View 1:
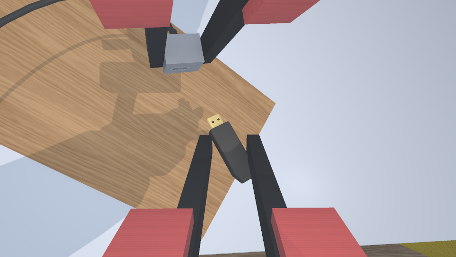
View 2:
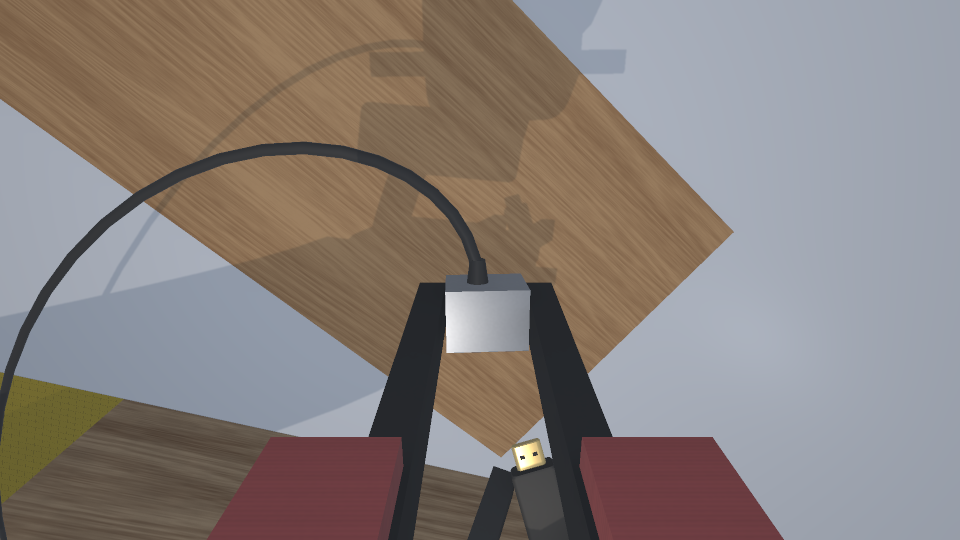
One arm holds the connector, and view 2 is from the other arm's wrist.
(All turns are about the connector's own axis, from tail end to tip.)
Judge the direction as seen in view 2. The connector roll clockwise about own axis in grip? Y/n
no
